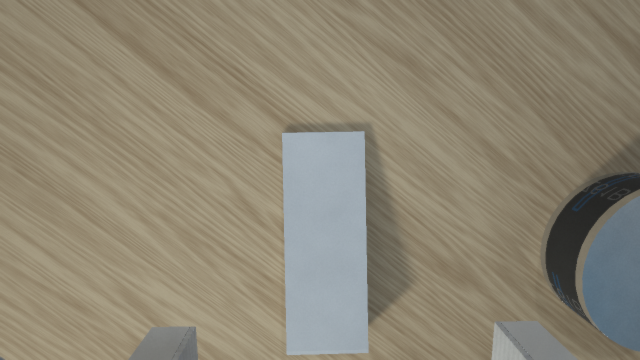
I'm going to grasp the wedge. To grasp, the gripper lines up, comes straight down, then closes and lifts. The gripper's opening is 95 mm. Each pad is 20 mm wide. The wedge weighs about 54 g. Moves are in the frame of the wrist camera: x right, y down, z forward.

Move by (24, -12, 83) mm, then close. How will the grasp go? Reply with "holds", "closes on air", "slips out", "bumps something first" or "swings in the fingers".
bumps something first

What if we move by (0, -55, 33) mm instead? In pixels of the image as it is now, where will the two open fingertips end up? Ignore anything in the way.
(223, 183) and (456, 181)

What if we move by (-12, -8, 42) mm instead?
(200, 293) and (422, 290)
